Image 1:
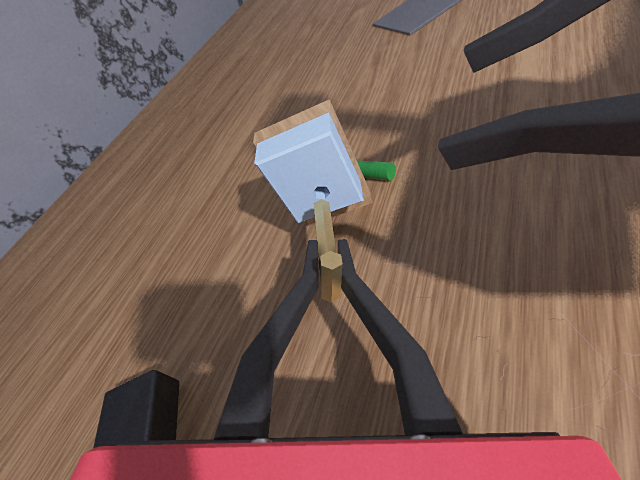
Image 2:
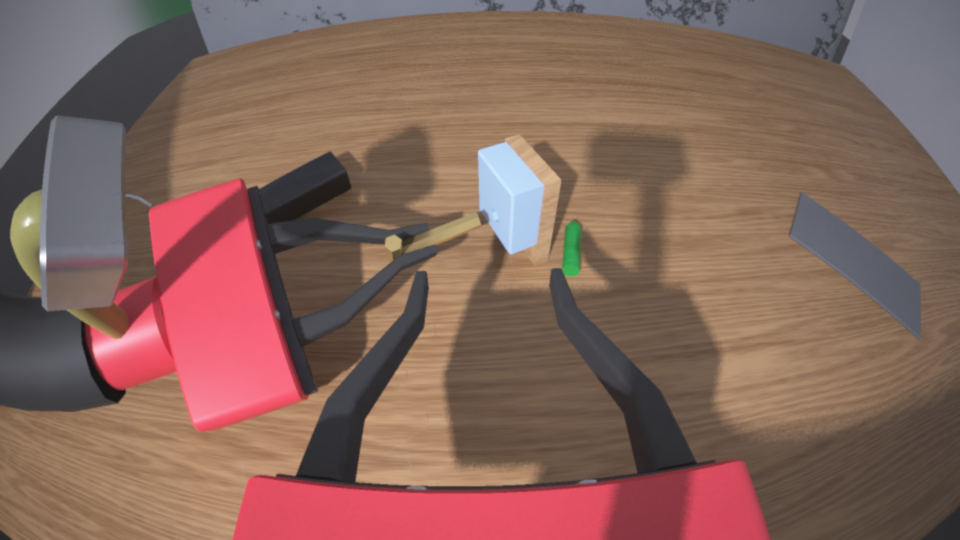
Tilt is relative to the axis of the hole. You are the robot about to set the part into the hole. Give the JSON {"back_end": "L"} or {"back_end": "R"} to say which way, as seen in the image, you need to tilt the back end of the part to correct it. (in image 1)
{"back_end": "L"}
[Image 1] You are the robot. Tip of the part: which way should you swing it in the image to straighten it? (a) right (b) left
a
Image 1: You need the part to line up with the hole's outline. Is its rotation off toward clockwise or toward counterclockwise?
It's off toward clockwise.
